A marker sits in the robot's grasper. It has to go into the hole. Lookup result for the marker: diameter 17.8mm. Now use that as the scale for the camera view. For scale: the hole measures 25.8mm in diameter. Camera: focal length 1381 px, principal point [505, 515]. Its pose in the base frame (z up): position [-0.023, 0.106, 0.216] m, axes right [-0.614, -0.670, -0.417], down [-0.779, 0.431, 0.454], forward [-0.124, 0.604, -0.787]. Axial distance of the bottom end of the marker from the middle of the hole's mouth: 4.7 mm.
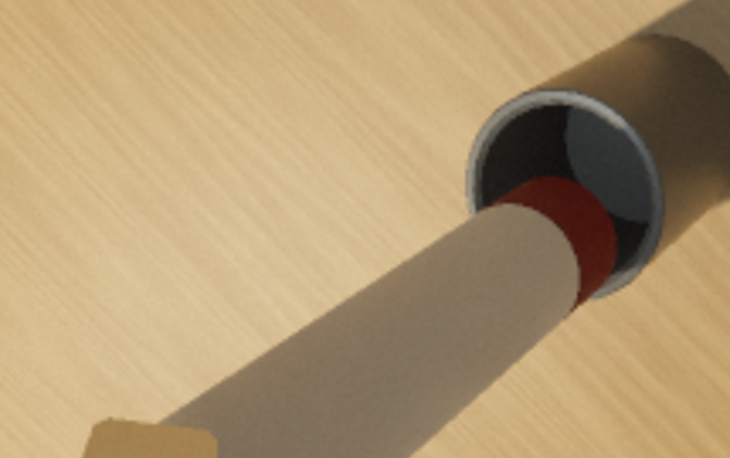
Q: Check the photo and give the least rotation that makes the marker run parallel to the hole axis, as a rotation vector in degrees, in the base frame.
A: [0, 0, 0]
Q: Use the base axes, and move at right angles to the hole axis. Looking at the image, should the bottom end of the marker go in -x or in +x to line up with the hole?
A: +x
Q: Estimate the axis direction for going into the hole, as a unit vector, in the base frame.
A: [0.00, 0.00, -1.00]
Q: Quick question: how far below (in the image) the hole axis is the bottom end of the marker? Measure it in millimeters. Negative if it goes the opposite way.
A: 4.0
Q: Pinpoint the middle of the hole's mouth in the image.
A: [561, 199]
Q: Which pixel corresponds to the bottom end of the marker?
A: [558, 238]
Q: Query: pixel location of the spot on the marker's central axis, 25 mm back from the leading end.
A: [480, 298]
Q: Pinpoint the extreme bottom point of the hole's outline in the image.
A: [559, 286]
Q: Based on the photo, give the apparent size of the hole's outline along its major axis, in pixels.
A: 186
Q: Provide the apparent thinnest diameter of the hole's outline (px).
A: 164
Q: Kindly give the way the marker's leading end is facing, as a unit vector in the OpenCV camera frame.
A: [0.42, -0.46, 0.79]
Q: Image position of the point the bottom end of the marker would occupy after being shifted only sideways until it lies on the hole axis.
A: [547, 208]
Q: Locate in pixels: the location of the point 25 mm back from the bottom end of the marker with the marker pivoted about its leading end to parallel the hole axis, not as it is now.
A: [480, 298]
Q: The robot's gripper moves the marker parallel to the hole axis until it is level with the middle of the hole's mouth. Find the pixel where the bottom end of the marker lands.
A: [571, 228]
